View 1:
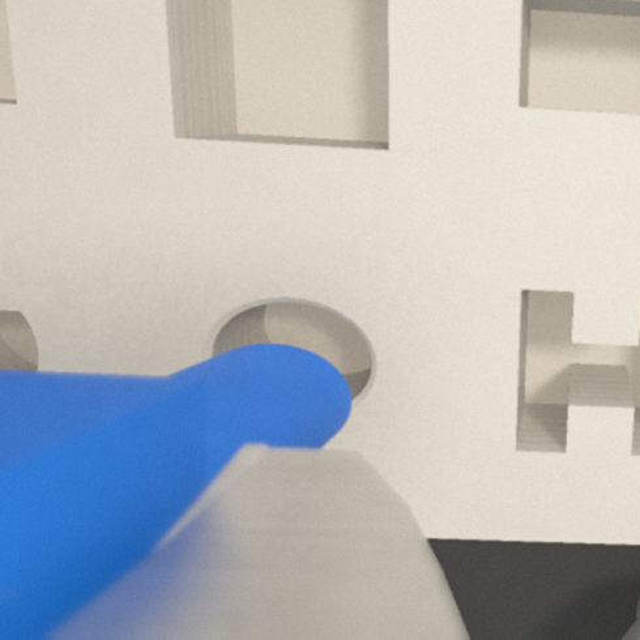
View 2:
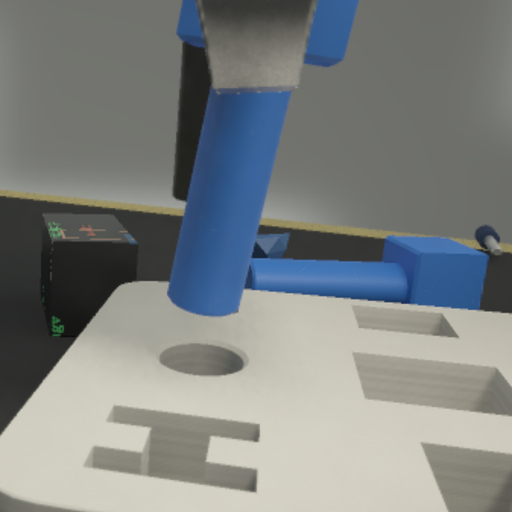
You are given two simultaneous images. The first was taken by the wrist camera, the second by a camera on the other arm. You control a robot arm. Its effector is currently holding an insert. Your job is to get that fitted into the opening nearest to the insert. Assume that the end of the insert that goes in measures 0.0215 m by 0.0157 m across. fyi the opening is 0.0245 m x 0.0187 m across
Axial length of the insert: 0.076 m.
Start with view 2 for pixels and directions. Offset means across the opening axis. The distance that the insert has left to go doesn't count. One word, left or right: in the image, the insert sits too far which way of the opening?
left
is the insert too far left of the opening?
yes
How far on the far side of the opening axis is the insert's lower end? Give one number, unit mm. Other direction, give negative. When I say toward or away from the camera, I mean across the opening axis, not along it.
-3
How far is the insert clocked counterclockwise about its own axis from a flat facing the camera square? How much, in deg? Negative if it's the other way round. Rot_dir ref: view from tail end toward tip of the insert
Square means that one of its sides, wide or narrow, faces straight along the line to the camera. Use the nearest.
-2
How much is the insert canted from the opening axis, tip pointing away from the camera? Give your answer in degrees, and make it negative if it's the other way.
+1
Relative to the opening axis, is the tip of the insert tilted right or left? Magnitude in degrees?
Left, 7°
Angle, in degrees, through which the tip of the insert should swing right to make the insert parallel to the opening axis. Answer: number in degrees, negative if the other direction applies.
+7
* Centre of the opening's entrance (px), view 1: (290, 362)
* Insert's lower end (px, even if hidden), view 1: (275, 398)
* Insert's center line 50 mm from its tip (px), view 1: (19, 558)
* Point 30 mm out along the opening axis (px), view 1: (197, 444)
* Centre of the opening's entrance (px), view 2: (201, 355)
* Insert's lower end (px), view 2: (202, 302)
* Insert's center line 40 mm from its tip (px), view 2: (244, 116)
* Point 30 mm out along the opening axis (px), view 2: (213, 223)
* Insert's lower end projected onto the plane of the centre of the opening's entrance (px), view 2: (197, 359)
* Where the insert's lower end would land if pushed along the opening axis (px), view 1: (307, 367)
